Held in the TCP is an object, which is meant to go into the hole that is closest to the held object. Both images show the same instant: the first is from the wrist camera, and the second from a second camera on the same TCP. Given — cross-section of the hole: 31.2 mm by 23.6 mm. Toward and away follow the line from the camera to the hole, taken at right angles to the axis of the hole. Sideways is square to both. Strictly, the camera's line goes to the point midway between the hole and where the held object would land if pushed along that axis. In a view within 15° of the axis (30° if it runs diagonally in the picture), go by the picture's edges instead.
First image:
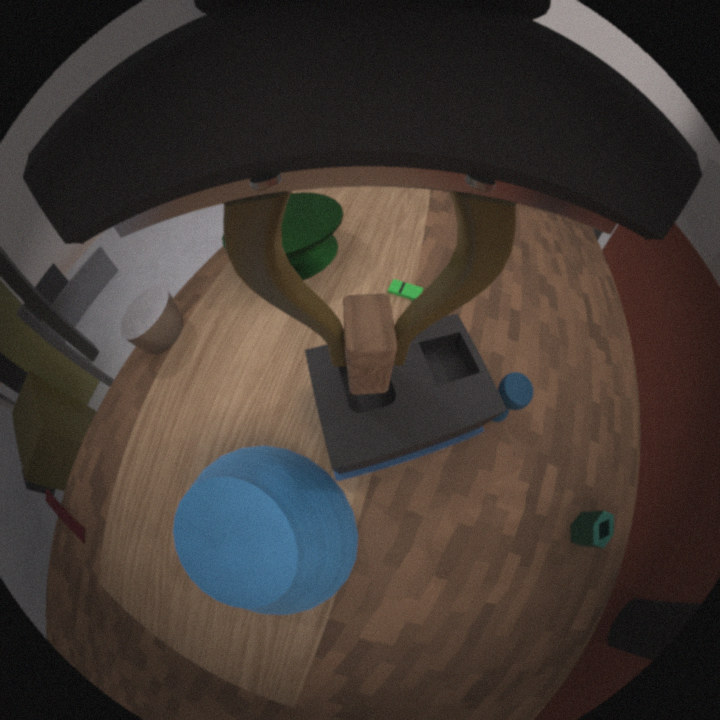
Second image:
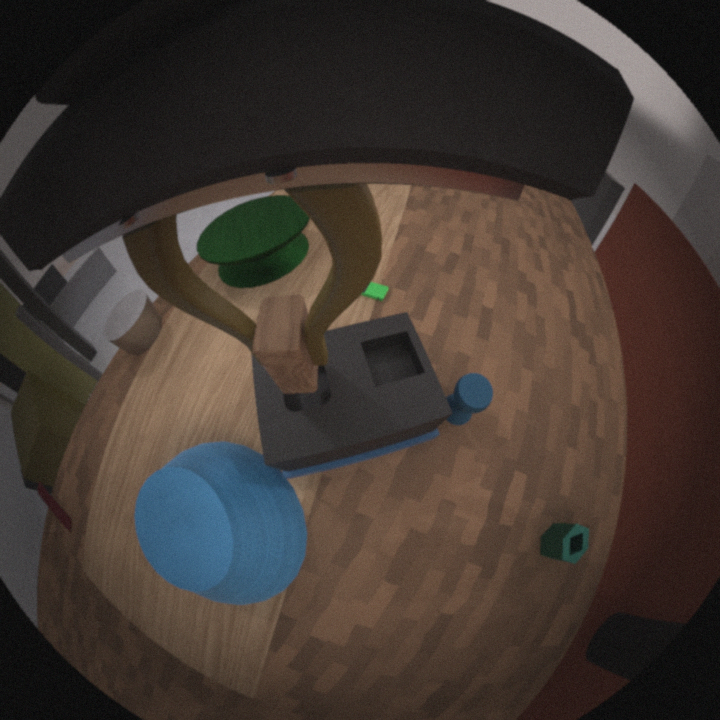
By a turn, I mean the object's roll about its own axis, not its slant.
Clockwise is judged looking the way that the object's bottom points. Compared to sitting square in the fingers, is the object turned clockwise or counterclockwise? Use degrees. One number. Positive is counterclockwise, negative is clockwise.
2.9
